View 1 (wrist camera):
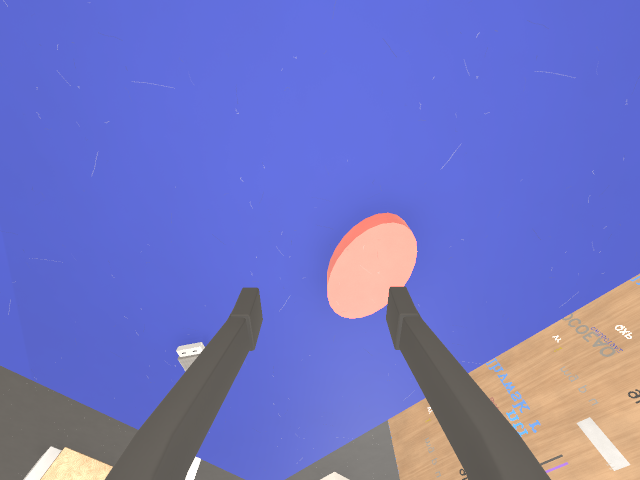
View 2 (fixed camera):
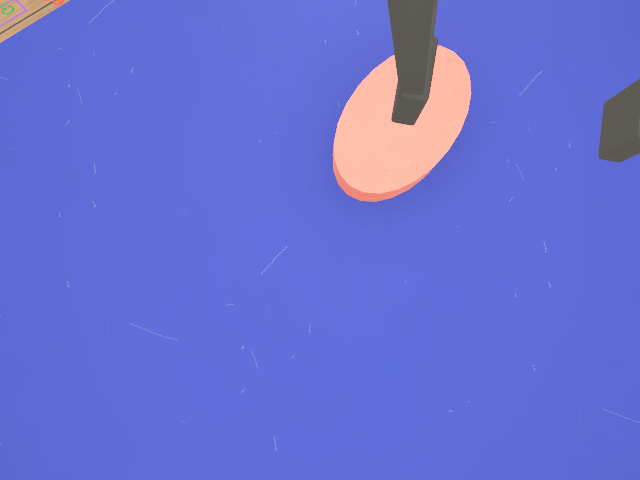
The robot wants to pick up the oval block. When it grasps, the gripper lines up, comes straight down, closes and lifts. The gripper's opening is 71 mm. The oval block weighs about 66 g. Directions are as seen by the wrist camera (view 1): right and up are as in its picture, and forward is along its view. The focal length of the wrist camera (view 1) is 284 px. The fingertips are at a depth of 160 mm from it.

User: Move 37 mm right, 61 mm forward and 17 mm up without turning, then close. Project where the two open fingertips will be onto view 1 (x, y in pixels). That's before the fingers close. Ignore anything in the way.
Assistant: (324, 264) and (416, 263)

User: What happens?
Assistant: It's held firmly, and lifts cleanly.
